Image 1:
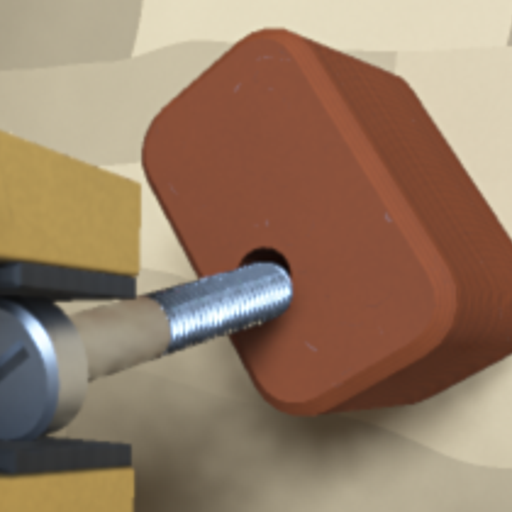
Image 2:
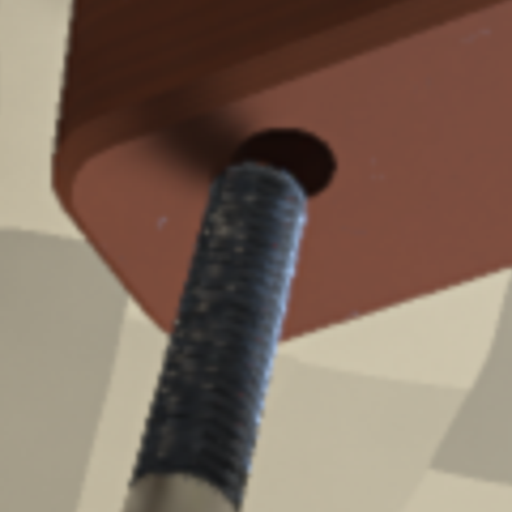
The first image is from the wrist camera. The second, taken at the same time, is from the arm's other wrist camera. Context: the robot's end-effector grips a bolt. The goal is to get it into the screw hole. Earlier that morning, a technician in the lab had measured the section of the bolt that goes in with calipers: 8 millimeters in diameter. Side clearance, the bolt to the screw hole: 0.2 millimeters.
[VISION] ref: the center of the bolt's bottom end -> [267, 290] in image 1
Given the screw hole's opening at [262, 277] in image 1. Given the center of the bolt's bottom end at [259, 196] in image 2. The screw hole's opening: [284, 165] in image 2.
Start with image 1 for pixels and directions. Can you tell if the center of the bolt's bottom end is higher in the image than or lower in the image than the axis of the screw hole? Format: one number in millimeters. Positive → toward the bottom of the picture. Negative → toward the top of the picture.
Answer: 1.7
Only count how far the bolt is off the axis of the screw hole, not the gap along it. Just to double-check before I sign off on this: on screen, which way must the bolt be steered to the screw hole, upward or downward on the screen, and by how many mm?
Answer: Upward, 1.7 mm
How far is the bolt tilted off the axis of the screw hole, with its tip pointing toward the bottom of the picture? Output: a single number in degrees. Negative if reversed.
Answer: -10
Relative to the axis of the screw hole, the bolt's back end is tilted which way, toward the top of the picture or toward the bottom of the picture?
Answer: Down
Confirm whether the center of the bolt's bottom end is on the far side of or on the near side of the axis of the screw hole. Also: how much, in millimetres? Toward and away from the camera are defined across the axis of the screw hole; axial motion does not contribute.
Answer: Near side, 1.9 mm
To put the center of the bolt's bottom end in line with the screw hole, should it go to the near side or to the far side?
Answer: Far side
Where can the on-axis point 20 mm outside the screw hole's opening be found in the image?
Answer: [182, 271]
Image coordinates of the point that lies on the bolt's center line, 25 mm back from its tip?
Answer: [164, 322]
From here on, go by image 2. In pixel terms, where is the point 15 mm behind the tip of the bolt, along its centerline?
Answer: [223, 342]
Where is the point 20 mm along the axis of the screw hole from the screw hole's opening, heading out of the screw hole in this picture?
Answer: [288, 368]
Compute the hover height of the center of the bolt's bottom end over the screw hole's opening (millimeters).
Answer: 1.9 mm
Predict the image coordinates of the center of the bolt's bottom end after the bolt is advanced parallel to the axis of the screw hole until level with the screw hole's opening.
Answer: [258, 179]
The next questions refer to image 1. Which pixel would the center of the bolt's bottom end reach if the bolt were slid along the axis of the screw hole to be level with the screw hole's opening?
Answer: [274, 290]
